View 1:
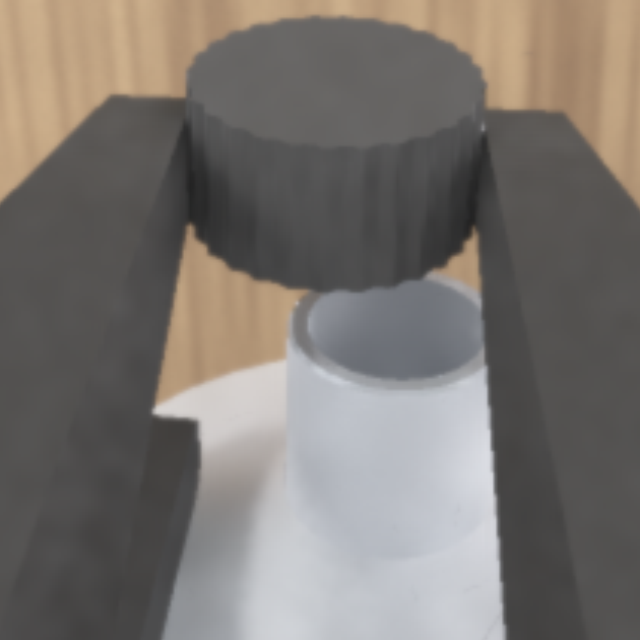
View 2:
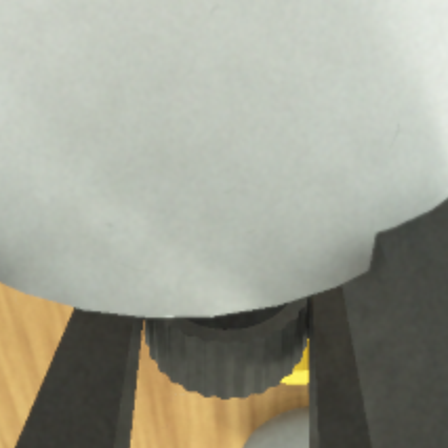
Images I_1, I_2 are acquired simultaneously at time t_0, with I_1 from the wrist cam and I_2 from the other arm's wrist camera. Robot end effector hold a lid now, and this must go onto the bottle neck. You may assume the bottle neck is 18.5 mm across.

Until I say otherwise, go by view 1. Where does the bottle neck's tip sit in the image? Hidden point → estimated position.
(397, 324)
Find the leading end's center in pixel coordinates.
(332, 212)
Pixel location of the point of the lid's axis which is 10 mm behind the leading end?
(335, 105)
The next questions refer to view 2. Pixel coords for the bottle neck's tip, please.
(182, 247)
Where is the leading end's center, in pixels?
(226, 272)
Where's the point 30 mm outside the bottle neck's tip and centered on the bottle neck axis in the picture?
(186, 381)
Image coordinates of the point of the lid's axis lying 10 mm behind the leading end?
(226, 318)
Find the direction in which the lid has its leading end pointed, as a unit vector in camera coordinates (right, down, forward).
[-0.02, -0.75, -0.66]
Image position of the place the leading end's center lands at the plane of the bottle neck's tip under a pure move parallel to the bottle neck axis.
(227, 229)
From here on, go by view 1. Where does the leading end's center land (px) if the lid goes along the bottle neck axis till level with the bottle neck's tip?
(330, 299)
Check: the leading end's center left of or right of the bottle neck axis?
Left
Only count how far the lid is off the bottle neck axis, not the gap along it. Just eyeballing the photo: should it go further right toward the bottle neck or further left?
It should go further right.
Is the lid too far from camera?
Yes
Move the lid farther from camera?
No
